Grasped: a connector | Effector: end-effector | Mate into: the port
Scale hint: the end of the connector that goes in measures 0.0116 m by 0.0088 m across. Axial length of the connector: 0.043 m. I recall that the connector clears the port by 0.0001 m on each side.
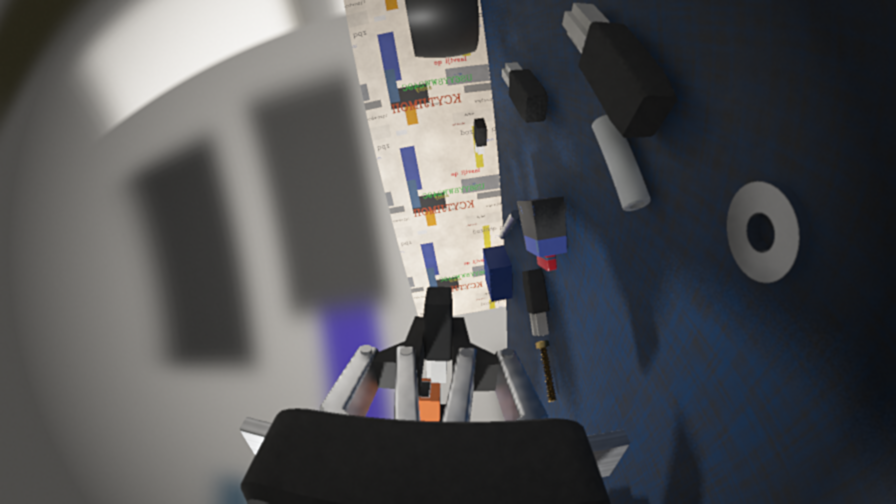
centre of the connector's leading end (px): (439, 374)
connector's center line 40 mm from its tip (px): (438, 301)
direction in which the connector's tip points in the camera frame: [-0.01, 0.94, 0.35]
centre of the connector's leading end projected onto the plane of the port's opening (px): (438, 392)

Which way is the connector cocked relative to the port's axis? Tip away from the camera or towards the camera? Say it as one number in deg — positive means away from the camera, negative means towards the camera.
4.0

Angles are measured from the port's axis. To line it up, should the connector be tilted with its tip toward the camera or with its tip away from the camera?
Tilt it 4.0° with its tip toward the camera.

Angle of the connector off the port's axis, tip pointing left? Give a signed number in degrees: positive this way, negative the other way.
-1.1

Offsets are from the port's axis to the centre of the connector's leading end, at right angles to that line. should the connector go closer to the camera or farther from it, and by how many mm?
farther from the camera, 2.4 mm

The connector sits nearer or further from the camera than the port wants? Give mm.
Nearer, 2.4 mm.
